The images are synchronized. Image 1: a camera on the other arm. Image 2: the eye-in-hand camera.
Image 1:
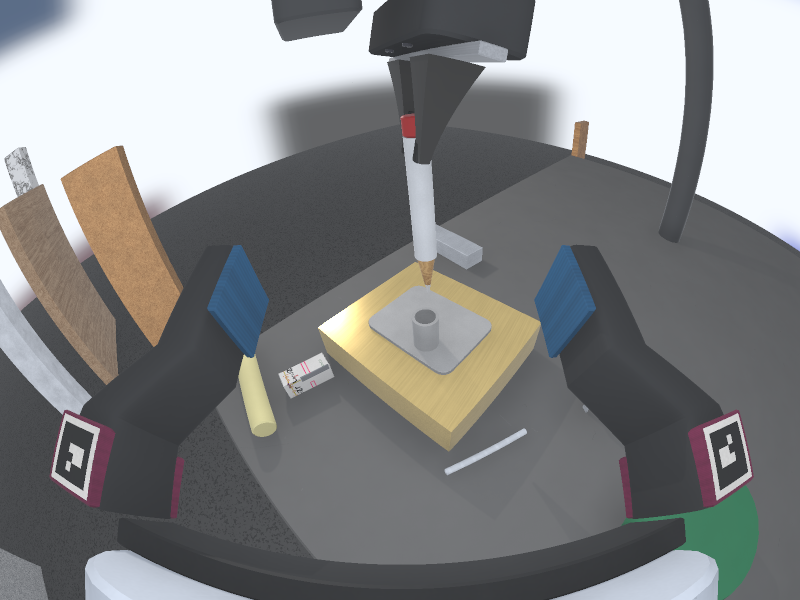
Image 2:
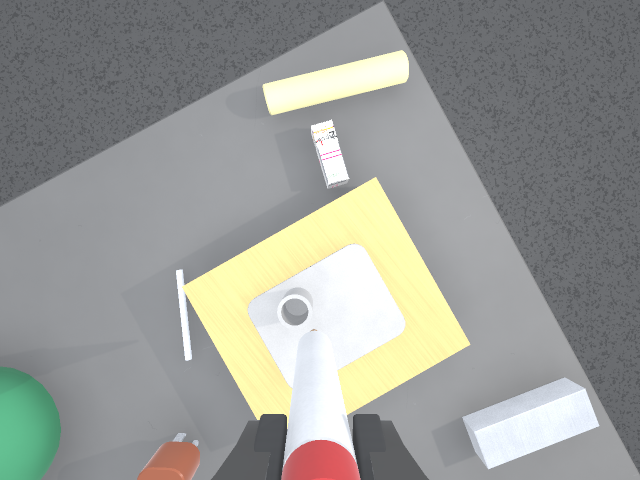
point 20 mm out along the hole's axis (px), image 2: (292, 320)
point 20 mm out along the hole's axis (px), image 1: (424, 295)
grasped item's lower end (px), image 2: (313, 329)
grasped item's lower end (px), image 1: (428, 291)
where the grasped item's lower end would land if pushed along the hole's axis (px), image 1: (428, 304)
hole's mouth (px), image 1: (425, 316)
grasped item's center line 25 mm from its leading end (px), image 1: (426, 264)
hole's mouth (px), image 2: (294, 312)

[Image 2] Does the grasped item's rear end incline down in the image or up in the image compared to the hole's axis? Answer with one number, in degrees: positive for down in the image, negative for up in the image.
-1

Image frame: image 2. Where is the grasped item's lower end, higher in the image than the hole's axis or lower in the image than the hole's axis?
lower

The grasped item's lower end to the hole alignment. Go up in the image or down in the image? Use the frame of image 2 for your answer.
up
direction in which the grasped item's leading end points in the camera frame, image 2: [-0.03, 0.02, 1.00]
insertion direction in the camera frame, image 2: [-0.01, 0.00, 1.00]
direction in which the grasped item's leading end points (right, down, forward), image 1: [0.10, 0.77, 0.63]

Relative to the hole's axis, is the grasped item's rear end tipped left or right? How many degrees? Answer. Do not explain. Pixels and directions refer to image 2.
right, 1°

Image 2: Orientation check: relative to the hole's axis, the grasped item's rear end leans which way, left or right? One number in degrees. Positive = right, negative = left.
1
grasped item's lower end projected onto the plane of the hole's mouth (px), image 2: (314, 323)

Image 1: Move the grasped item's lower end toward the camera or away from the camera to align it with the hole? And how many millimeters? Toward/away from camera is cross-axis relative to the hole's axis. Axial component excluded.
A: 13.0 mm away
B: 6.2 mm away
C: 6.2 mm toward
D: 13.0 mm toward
D

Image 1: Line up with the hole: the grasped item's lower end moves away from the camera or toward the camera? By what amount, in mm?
toward, 13.0 mm

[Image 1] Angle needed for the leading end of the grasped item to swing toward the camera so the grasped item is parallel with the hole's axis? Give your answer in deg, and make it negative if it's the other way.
-1

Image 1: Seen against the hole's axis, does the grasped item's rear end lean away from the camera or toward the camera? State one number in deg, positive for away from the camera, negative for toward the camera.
1
